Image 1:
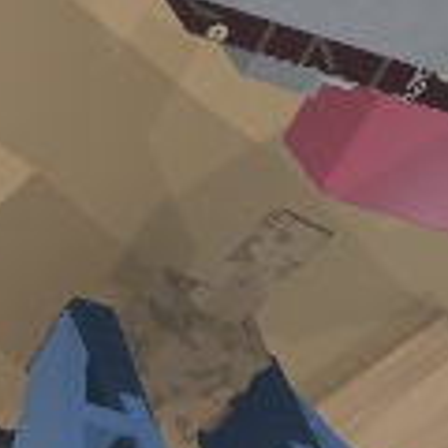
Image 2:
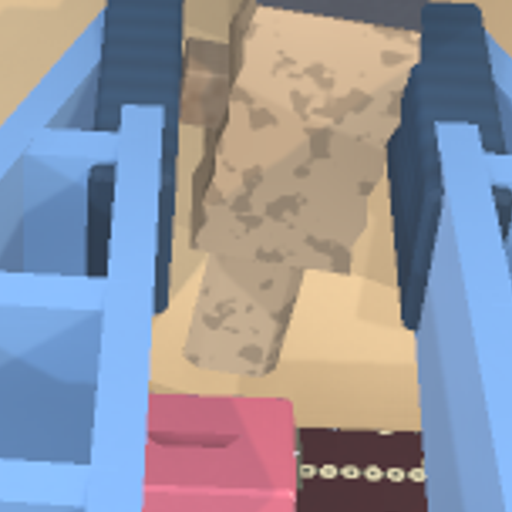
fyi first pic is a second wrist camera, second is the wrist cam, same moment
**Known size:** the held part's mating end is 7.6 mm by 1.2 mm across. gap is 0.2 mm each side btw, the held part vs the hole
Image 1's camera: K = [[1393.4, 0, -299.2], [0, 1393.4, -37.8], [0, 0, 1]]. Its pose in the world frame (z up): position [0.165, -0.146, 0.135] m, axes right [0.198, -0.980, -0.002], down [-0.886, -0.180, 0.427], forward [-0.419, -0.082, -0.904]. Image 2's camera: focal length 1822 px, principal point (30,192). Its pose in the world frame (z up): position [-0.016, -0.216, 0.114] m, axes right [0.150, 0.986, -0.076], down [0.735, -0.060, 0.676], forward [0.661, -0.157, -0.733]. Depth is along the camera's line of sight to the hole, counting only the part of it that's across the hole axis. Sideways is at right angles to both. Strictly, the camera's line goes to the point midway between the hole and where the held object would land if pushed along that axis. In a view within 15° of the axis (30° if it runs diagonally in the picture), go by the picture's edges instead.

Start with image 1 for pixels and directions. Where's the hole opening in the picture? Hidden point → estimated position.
(372,188)
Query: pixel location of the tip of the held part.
(307,222)
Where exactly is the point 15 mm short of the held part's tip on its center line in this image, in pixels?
(216,314)
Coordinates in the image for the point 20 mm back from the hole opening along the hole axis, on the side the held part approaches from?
(276,336)
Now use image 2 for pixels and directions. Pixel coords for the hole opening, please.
(191,439)
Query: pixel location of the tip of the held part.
(228,368)
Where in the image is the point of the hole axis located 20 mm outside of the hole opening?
(199,267)
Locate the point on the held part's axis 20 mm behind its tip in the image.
(284,170)
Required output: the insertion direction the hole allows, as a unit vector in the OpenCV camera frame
[0.03, 0.74, 0.68]
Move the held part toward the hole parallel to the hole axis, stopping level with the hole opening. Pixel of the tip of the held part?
(224,423)
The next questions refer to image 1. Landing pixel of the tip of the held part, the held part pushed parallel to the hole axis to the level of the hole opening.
(340,170)
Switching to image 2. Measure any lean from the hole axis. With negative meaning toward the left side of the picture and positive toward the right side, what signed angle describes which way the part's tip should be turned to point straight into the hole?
+9.2°
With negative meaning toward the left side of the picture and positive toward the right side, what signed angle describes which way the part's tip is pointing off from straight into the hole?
-9.2°
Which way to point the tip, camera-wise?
Away from the camera.
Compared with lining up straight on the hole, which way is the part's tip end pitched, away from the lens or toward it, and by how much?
Toward the lens, 6.3°
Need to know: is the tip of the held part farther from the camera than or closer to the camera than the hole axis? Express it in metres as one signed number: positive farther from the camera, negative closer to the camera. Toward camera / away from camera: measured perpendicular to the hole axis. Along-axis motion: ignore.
0.0020
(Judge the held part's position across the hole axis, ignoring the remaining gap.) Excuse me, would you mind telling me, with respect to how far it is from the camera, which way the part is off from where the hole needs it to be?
Too far from the camera
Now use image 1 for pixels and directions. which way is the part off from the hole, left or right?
left
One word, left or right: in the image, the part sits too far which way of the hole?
left
